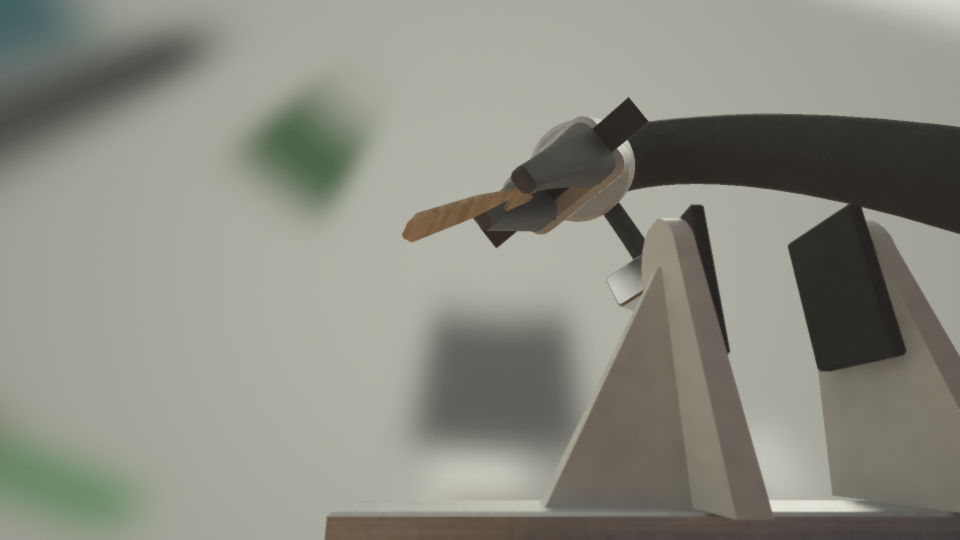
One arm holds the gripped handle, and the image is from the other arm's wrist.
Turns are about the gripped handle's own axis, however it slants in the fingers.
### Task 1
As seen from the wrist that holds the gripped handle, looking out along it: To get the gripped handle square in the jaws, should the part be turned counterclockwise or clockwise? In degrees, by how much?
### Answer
Counterclockwise, 18.5 deg
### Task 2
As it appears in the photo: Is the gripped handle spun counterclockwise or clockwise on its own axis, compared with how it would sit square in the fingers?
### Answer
Counterclockwise
